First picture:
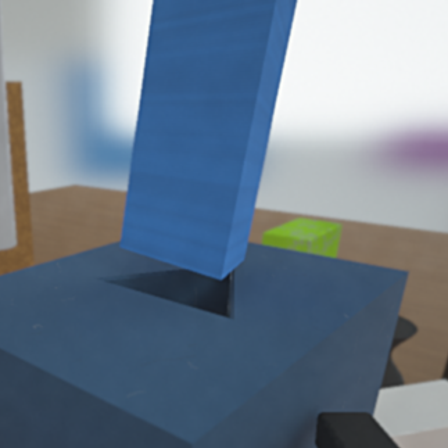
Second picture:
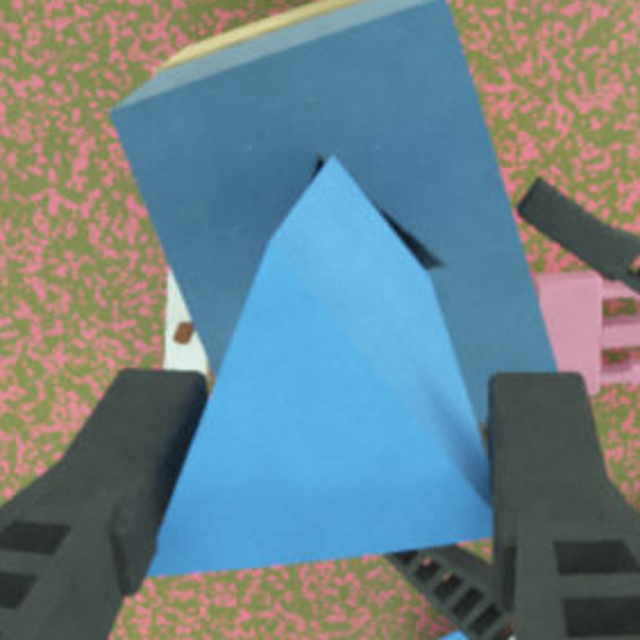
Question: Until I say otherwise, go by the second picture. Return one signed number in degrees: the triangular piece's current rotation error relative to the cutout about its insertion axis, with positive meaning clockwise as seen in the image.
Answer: 10

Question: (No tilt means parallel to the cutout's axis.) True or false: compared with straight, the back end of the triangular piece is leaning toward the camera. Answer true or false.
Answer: true

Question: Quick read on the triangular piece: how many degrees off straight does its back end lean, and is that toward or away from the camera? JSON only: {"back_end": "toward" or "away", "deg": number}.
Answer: {"back_end": "toward", "deg": 9}

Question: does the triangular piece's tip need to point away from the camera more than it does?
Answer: no

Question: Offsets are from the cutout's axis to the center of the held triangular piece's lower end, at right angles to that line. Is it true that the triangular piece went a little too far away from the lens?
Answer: No

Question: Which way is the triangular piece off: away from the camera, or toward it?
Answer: toward

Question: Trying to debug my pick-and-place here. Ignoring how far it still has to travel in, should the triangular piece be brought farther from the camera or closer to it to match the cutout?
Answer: Farther

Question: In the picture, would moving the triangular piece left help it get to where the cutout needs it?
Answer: No

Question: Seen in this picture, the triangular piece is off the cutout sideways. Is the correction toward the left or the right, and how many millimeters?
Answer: Toward the right, 0.7 mm

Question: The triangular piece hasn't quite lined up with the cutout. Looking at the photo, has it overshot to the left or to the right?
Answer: It has overshot to the left.

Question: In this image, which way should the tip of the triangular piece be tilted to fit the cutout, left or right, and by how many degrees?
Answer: Left, 2 degrees

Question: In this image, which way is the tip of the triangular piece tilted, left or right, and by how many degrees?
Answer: Right, 2 degrees
